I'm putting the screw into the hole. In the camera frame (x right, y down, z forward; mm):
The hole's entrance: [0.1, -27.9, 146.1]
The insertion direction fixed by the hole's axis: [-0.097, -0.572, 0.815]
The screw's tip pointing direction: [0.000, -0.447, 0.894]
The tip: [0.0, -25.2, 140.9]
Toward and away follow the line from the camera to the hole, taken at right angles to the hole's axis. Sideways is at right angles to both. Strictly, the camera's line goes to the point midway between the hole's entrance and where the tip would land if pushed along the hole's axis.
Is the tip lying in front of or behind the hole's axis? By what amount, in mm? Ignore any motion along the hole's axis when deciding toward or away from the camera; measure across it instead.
In front, 1 mm
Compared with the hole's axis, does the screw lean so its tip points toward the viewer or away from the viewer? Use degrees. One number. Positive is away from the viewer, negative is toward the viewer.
9
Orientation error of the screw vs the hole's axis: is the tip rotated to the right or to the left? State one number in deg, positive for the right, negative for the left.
4
